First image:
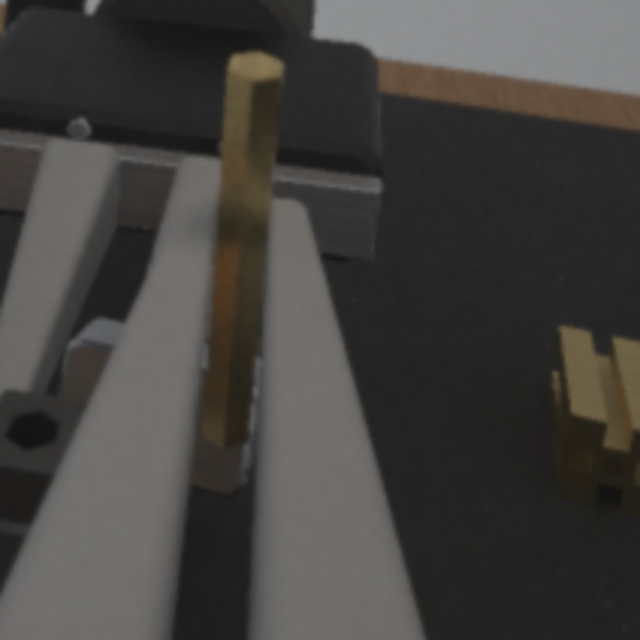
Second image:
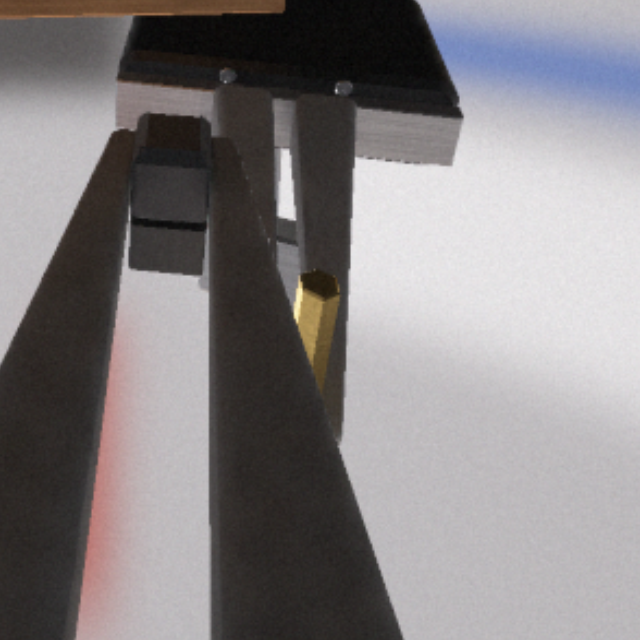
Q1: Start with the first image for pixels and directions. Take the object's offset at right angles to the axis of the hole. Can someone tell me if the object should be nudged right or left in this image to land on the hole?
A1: It should be nudged left.
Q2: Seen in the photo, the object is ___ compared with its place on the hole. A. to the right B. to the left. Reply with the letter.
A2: A
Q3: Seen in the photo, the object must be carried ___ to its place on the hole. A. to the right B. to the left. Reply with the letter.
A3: B
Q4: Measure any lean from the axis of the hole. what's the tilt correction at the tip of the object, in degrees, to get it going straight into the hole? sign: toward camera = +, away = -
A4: +2°
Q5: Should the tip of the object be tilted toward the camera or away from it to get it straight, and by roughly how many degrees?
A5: Toward the camera, 2°
